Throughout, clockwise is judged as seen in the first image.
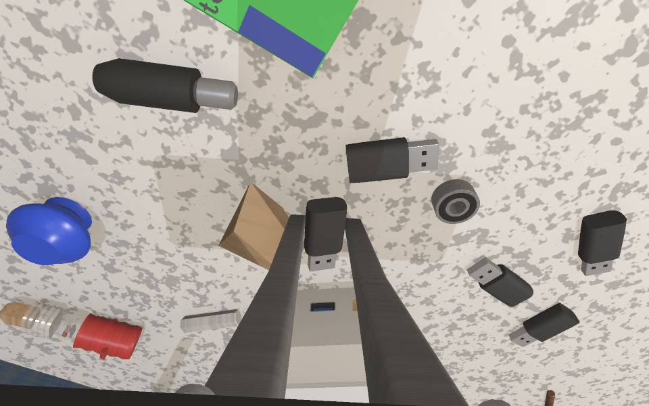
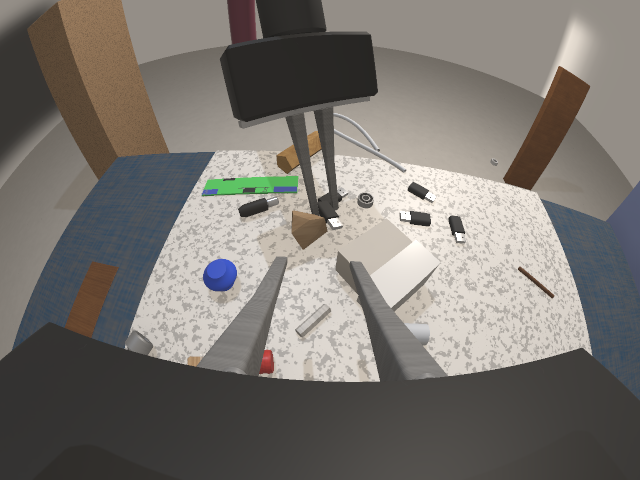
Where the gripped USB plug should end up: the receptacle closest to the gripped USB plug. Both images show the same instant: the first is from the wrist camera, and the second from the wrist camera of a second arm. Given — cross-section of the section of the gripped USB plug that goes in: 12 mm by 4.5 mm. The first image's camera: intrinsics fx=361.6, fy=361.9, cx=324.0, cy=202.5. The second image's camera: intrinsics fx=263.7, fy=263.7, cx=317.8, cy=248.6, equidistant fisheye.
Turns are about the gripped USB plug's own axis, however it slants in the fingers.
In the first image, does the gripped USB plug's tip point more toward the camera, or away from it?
Away

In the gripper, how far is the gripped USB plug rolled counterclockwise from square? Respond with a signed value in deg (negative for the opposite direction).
15
